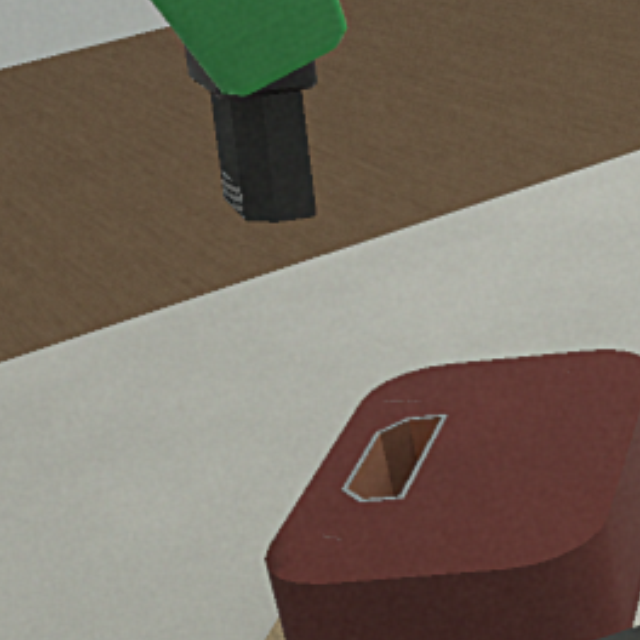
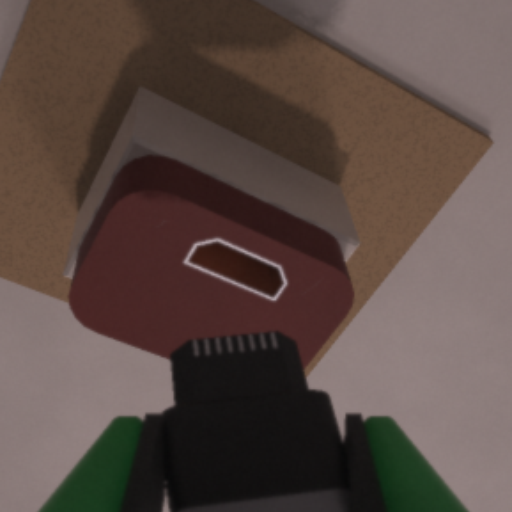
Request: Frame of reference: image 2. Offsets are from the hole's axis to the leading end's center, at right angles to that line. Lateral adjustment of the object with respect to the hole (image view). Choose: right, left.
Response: Right
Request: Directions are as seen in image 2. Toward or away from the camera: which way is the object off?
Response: Toward the camera
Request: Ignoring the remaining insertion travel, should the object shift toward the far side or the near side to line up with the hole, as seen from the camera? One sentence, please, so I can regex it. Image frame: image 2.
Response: It should shift toward the far side.
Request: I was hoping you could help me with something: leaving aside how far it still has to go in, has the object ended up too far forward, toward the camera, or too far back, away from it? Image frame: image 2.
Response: forward
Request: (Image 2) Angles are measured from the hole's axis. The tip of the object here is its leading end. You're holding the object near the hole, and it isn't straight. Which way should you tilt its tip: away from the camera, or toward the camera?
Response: away
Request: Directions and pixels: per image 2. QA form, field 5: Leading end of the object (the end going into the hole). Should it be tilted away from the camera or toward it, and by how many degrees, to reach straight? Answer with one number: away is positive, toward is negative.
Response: 7°
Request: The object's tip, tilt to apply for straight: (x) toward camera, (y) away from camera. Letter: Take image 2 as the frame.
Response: y
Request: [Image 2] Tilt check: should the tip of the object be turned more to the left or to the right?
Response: right
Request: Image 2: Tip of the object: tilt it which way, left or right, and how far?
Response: 4° to the right
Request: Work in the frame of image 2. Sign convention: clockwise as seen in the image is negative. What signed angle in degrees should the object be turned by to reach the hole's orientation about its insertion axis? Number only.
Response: -30
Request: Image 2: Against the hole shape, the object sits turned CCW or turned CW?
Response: CCW
